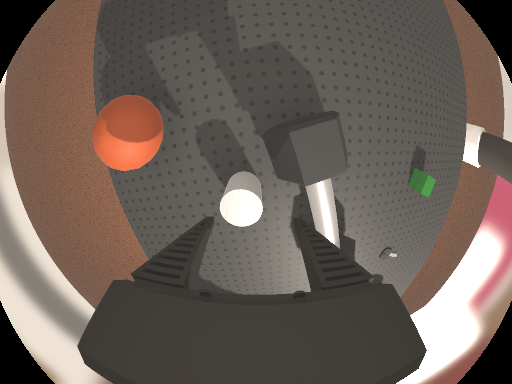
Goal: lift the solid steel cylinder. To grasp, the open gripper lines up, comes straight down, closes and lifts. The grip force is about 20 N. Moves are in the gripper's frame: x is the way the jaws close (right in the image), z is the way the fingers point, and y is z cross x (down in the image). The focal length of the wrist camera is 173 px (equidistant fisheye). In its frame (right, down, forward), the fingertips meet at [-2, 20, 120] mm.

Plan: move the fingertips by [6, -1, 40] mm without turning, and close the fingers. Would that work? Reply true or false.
false

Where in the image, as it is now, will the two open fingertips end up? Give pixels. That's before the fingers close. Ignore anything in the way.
[229, 194] and [290, 195]

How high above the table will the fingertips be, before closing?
24 mm

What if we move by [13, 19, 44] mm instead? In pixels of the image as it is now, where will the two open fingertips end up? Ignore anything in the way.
[238, 211] and [294, 211]

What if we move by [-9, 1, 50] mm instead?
[216, 191] and [273, 192]

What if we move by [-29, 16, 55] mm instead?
[200, 201] and [252, 203]

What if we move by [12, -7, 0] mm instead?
[230, 211] and [309, 212]

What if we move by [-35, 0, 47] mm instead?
[189, 191] and [246, 192]

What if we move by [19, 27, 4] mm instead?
[242, 245] and [309, 244]

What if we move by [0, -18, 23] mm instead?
[218, 184] and [289, 185]

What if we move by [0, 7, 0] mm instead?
[215, 227] and [291, 228]
